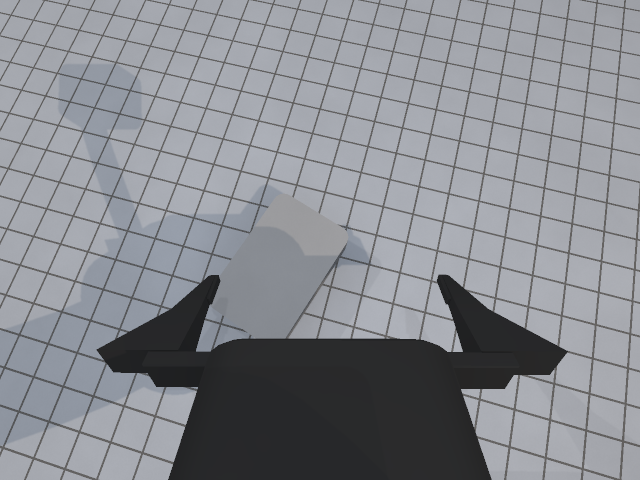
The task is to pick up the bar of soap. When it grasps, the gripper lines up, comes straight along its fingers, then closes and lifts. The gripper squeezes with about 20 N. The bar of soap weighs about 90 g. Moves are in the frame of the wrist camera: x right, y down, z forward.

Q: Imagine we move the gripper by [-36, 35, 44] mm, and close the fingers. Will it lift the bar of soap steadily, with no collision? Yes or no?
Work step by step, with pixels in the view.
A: Open fingertips: [185, 324] and [353, 325]
Their height above the table: 15 mm
Way in: clear.
The fingers overlap it by 16 mm from their tips.
They meet a corner or a slope.
That's too steep for friction to hold.
Answer: No
